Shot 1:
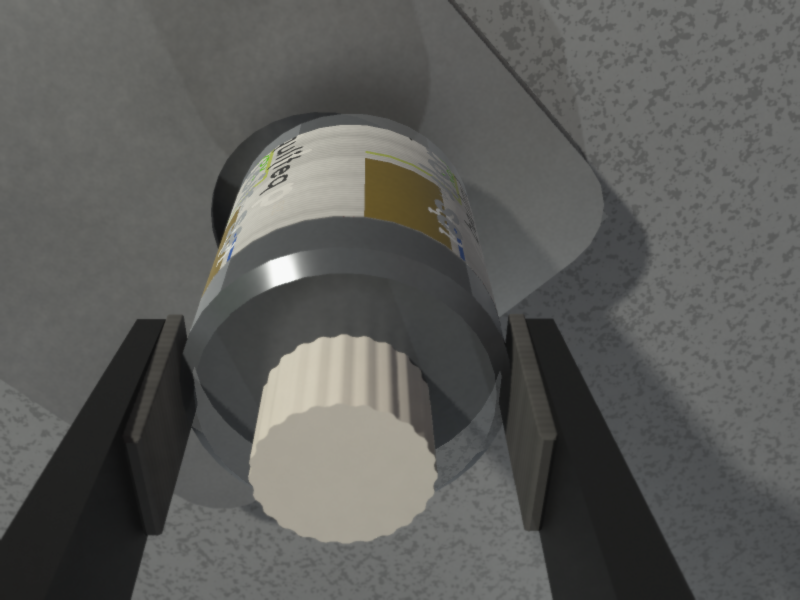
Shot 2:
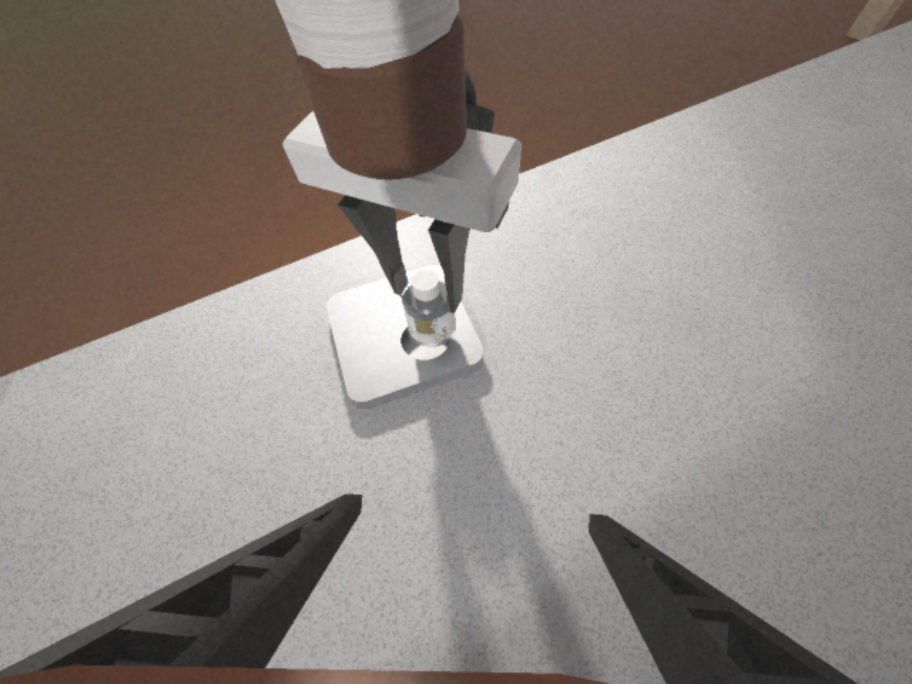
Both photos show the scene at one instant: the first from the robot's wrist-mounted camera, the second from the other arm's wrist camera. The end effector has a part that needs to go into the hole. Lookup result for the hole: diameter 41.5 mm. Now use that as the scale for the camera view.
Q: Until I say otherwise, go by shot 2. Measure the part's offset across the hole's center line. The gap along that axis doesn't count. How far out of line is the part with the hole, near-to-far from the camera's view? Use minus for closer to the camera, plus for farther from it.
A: +1.4 mm
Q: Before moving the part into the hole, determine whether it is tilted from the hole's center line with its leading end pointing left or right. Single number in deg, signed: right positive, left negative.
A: 0
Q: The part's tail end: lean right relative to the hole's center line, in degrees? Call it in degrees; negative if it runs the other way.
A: 0
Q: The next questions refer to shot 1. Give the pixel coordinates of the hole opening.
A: (326, 223)
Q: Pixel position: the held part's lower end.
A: (354, 223)
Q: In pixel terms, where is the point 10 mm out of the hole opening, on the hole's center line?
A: (323, 248)
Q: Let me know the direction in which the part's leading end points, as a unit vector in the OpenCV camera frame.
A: [-0.03, -0.52, 0.86]
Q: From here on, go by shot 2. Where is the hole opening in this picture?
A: (425, 338)
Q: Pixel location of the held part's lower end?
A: (432, 328)
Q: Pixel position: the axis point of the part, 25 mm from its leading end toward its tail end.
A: (429, 309)
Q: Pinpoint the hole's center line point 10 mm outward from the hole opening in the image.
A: (423, 331)
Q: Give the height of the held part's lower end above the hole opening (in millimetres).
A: 10.9
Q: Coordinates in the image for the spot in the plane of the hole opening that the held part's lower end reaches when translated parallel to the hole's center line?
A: (433, 335)
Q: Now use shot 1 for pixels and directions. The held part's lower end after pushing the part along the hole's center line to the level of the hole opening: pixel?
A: (355, 196)
